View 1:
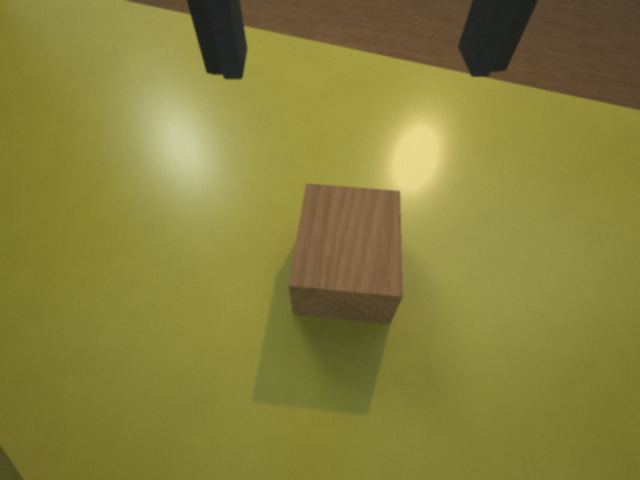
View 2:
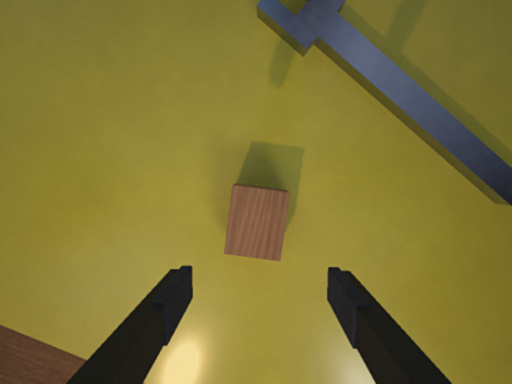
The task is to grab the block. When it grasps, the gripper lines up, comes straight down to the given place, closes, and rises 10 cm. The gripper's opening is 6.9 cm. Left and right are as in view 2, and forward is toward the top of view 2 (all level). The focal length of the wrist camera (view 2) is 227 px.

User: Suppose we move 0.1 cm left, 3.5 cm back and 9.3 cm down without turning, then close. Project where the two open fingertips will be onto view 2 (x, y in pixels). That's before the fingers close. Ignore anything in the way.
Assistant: (222, 269) and (295, 270)

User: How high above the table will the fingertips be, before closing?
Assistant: 1.5 cm

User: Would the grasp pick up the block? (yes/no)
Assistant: no

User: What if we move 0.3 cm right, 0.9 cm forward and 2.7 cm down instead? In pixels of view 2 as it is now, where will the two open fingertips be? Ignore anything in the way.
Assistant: (210, 247) and (320, 248)

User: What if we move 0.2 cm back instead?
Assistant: (192, 285) and (326, 287)

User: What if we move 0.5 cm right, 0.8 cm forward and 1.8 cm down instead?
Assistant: (209, 254) and (326, 255)

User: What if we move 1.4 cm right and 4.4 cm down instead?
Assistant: (231, 252) and (328, 252)

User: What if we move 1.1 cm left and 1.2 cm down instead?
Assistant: (180, 271) and (301, 272)

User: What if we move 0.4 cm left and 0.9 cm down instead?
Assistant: (191, 273) and (315, 275)

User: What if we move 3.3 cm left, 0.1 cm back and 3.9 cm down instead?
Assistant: (162, 255) and (262, 256)
